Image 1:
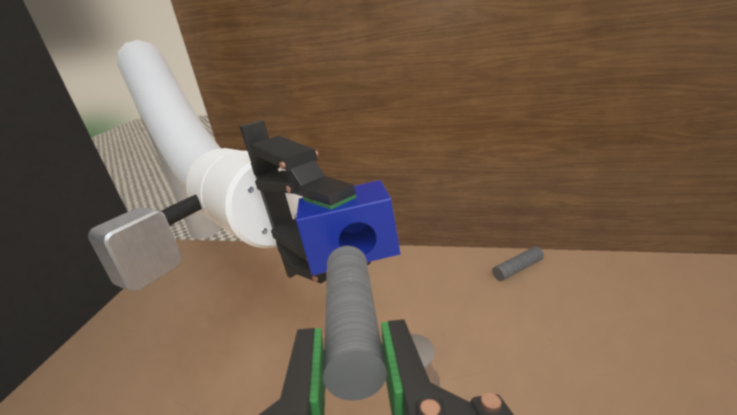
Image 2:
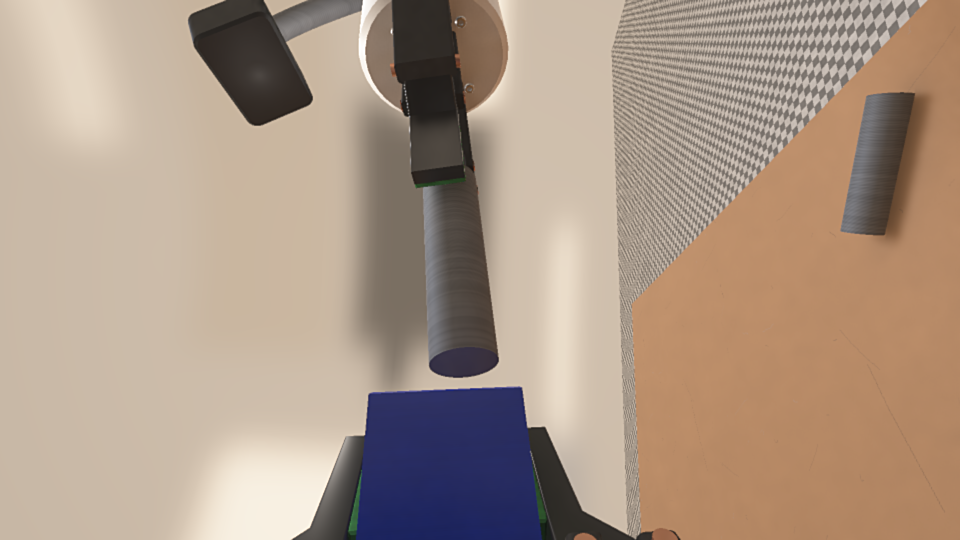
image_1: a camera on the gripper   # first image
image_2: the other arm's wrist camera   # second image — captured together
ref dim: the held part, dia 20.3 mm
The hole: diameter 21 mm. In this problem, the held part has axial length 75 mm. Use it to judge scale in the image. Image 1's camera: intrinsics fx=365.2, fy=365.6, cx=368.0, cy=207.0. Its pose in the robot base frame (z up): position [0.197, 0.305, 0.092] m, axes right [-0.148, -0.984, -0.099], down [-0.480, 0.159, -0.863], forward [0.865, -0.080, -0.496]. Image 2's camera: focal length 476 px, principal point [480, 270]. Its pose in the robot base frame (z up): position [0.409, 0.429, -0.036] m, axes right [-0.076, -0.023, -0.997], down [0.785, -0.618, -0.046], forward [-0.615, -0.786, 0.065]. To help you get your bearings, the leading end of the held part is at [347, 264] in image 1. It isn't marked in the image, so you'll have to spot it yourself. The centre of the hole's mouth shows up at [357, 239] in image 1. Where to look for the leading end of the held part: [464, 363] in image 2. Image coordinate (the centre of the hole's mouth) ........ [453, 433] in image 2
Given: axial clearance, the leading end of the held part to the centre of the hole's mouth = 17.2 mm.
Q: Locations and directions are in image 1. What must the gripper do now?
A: Tilt the held part's rear end 2° right, pivoting on its leading end. Move the held part 8.1 mm right and 3.7 mm closer to the camera. Then guide it straight in.
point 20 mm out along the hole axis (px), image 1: [362, 257]
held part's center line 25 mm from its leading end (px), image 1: [348, 290]
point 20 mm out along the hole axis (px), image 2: [451, 368]
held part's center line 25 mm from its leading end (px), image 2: [458, 291]
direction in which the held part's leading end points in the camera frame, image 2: [0.09, 0.80, -0.59]
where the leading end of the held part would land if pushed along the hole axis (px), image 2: [466, 421]
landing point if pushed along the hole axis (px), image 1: [344, 248]

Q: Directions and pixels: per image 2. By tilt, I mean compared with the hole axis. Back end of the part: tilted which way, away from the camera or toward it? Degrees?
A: Toward the camera, 2°

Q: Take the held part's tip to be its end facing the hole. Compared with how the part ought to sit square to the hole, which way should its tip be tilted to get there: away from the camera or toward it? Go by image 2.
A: Toward it
